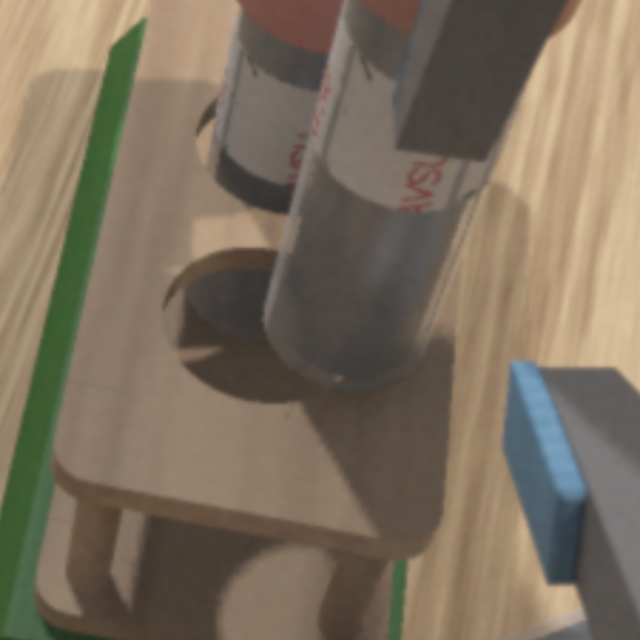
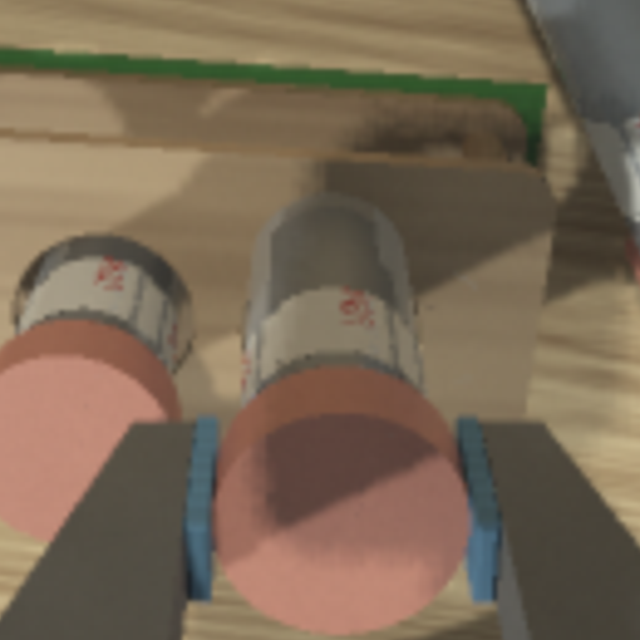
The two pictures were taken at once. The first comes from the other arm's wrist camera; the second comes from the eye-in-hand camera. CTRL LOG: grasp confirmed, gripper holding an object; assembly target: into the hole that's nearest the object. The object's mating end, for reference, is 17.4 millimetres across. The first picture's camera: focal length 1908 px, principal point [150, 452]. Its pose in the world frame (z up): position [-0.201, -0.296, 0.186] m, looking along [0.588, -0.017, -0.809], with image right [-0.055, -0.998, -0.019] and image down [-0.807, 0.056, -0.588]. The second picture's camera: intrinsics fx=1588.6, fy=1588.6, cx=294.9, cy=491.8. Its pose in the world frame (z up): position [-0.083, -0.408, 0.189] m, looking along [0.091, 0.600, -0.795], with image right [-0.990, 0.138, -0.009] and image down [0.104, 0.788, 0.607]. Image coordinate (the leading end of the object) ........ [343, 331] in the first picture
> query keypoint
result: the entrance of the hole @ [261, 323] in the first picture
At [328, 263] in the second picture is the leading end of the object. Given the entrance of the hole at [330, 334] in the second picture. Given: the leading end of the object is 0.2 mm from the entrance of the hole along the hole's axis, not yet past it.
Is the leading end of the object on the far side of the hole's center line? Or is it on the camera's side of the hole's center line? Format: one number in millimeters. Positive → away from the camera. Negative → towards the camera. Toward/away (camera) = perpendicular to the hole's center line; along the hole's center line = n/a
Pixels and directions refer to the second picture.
-9

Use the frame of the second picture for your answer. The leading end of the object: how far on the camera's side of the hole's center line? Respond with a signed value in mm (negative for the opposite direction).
+9

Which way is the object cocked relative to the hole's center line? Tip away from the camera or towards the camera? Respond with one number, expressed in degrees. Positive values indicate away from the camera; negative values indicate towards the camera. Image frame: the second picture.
0
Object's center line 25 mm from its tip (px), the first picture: [396, 167]
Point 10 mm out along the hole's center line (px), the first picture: [277, 261]
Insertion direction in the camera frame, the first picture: [-0.12, 0.57, 0.82]
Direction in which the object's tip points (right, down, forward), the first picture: [-0.12, 0.57, 0.82]
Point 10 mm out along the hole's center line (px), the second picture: [332, 371]
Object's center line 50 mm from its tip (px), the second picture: [338, 478]
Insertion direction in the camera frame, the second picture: [0.00, -0.49, 0.87]
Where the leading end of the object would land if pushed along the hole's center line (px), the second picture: [328, 263]
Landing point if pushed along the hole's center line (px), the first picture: [343, 331]

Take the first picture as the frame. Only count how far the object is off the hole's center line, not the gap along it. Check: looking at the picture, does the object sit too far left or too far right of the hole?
Too far right

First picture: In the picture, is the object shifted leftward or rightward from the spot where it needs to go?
It's shifted rightward.
